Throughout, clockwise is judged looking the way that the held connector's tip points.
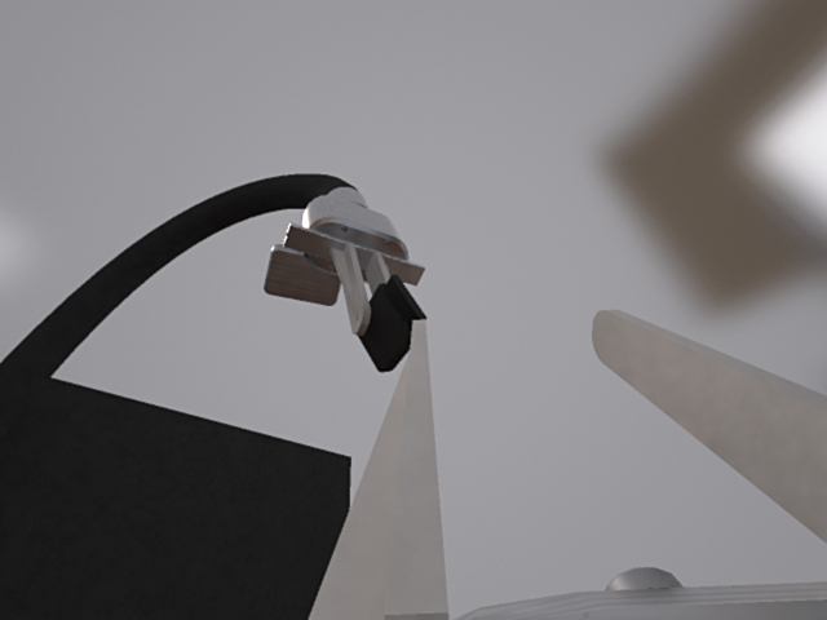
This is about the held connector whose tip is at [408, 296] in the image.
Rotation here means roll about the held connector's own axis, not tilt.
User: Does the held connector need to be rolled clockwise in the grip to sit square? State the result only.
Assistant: no
